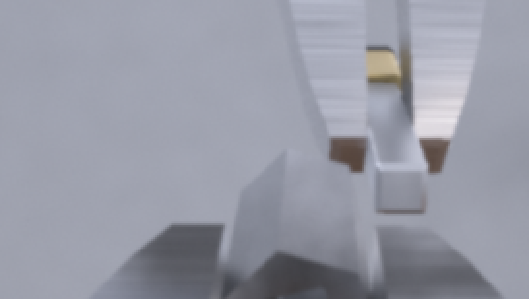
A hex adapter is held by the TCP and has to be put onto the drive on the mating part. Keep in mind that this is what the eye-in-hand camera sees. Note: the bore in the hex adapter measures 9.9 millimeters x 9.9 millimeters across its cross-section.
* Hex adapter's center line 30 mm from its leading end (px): (299, 279)
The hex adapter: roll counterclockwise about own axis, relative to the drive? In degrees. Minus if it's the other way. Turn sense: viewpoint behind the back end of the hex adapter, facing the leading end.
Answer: 15
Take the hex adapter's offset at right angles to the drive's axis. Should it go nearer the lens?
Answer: Yes
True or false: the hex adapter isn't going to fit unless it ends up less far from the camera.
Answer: True
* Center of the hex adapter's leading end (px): (302, 207)
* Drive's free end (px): (401, 190)
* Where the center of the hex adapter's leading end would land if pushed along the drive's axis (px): (302, 206)
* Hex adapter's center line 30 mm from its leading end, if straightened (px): (301, 279)
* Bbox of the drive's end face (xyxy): [379, 169, 424, 211]
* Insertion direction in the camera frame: [0.00, -0.18, 0.98]
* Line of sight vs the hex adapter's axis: 21°
